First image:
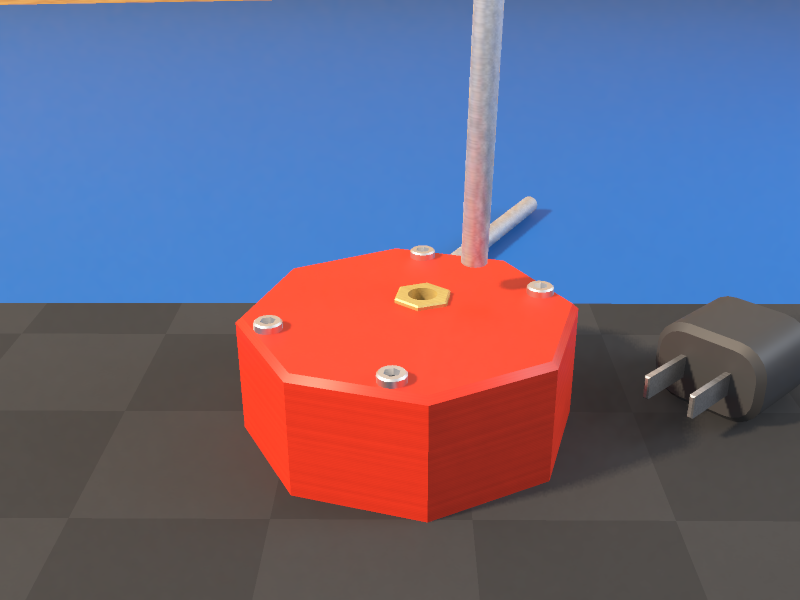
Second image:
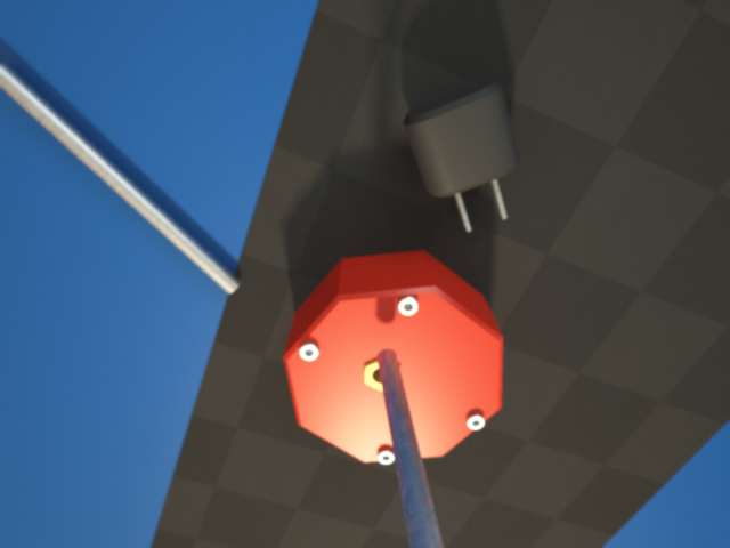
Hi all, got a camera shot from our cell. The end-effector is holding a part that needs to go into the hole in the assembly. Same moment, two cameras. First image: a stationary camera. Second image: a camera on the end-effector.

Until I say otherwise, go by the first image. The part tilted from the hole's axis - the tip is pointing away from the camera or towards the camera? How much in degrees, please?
Away, 5 deg
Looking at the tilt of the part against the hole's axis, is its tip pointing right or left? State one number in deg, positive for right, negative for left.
-1
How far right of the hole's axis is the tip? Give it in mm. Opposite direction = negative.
12.9
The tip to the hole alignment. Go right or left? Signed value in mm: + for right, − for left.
-12.9
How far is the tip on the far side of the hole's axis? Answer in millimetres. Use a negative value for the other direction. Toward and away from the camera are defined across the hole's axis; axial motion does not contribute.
4.7
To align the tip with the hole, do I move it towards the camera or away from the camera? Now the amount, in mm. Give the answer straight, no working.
Towards, 4.7 mm
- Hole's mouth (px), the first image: [422, 293]
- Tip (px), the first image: [474, 261]
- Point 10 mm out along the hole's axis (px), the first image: [422, 257]
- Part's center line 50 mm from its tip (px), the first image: [485, 66]
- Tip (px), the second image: [386, 357]
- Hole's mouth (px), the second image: [382, 375]
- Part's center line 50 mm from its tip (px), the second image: [414, 487]
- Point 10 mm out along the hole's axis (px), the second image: [383, 394]
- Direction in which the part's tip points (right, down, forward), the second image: [-0.09, -0.46, 0.88]
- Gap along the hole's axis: 7.2 mm
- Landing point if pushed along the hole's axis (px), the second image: [385, 344]
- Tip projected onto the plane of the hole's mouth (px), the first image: [473, 287]
